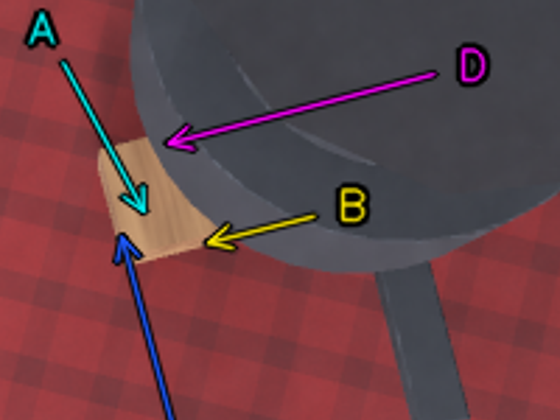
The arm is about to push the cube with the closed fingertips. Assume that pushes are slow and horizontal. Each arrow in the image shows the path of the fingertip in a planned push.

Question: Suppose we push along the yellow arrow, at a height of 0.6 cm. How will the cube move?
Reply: It slides, and turns clockwise by about 20° (seen from above).
